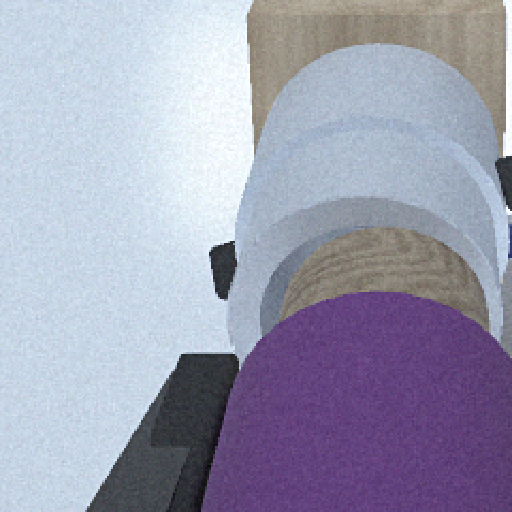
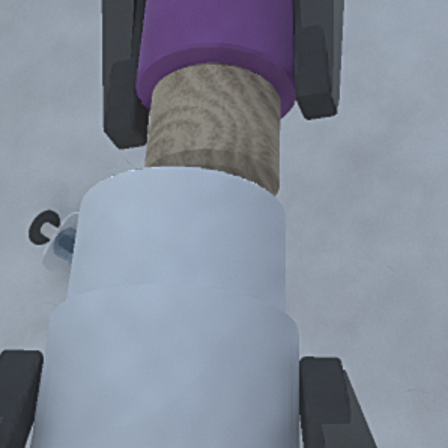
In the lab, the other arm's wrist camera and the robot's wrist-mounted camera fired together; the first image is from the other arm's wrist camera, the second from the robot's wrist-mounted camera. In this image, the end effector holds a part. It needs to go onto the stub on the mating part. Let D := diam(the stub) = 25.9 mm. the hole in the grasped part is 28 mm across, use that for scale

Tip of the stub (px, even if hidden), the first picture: (385, 312)
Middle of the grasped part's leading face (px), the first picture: (365, 320)
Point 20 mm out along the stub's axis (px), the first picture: (390, 237)
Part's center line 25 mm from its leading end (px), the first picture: (373, 231)
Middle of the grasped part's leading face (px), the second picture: (183, 215)
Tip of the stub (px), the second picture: (210, 193)
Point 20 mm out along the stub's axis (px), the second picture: (205, 295)
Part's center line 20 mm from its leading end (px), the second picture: (175, 324)
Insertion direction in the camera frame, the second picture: [0.03, -0.82, 0.58]
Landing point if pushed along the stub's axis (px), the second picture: (186, 182)
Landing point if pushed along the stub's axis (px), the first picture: (363, 349)
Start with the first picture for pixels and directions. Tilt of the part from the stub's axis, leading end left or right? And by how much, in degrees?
0.1° right
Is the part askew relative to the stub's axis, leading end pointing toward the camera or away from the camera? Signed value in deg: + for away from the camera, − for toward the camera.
0.6
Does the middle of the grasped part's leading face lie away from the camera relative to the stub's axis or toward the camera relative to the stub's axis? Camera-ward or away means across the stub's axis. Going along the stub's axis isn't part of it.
Away
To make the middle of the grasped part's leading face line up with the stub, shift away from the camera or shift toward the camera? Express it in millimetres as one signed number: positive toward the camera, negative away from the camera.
5.6
